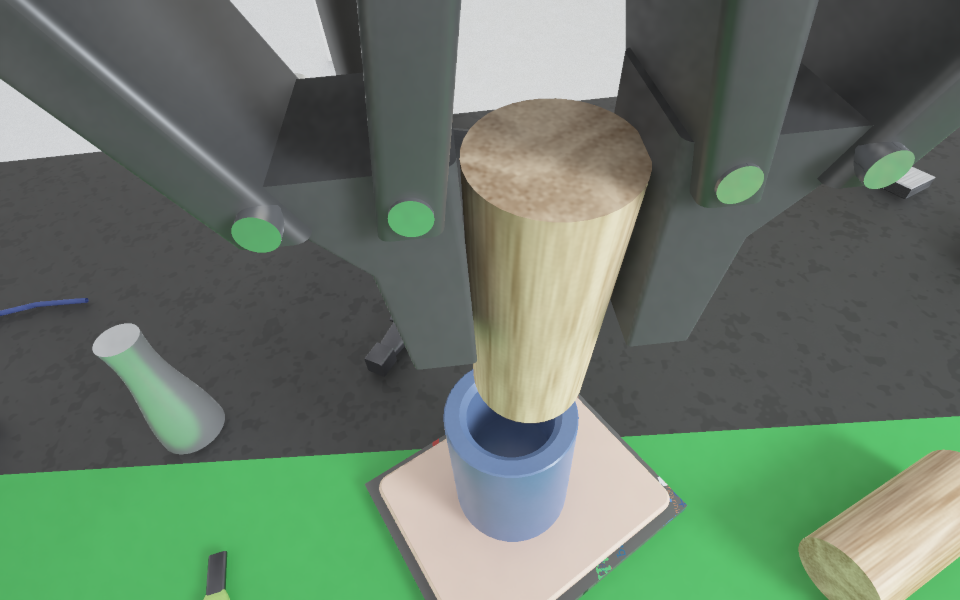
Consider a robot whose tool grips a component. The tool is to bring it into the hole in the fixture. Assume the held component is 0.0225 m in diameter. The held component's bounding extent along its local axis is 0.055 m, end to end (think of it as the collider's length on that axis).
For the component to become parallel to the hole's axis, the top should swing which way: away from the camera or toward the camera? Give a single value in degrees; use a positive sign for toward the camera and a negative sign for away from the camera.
-8

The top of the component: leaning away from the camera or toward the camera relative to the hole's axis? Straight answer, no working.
toward

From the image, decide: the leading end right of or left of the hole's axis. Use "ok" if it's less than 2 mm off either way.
right

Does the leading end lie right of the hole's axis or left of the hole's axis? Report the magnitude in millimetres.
right, 3.9 mm

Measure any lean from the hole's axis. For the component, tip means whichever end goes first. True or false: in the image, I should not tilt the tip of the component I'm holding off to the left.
True

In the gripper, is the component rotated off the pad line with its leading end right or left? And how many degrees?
left, 2°

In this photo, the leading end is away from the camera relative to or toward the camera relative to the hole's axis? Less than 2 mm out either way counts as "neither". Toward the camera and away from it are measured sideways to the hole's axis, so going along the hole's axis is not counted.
toward

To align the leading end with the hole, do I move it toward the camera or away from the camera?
away

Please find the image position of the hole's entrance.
(510, 412)

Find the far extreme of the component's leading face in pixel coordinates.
(527, 325)

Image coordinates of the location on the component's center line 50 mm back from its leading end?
(550, 188)

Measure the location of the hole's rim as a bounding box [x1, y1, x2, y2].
[465, 375, 555, 454]

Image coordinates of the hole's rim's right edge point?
(555, 413)

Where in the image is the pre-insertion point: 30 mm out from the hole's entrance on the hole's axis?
(509, 339)

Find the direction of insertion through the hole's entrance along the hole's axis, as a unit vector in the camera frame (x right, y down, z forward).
[0.05, 0.69, 0.72]

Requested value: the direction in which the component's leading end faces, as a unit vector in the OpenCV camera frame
[0.02, 0.58, 0.81]

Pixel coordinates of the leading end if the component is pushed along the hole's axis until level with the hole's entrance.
(525, 440)
